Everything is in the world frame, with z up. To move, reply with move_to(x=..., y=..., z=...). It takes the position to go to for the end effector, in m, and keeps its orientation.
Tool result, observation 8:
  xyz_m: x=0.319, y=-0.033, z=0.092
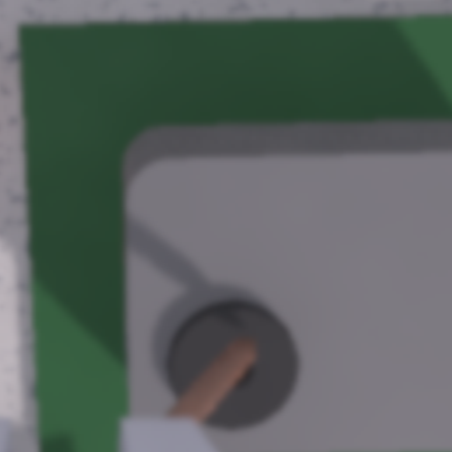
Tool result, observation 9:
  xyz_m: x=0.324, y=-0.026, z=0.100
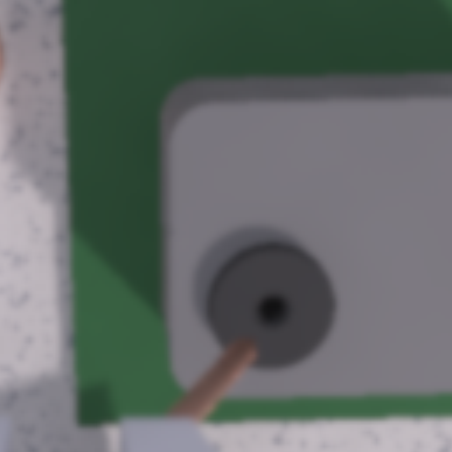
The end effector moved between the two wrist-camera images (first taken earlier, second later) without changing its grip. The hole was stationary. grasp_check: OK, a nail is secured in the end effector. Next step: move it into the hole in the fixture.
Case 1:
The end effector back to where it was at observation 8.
move_to(x=0.319, y=-0.033, z=0.092)
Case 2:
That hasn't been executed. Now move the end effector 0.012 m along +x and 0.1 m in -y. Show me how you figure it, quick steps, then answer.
Now at x=0.324, y=-0.026, z=0.100
Move by x=0.012, y=-0.100, z=0.000
x: 0.324 + 0.012 = 0.336
y: -0.026 - 0.100 = -0.126
z: 0.100 + 0.000 = 0.100
Answer: move_to(x=0.336, y=-0.126, z=0.100)
